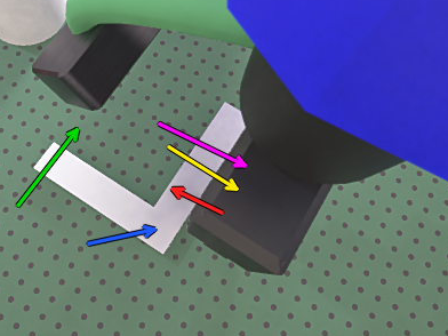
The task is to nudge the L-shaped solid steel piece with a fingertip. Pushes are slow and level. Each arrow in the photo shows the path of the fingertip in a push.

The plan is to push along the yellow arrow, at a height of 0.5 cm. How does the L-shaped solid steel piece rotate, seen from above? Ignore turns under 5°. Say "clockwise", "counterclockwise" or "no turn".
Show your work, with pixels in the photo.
The push goes from [169, 147] to [236, 189].
In the photo, it goes mostly right.
The center of mass is at [153, 181].
The push's line passes above the center of mass.
Pushing right, above the center of mass, turns it clockwise.
Answer: clockwise
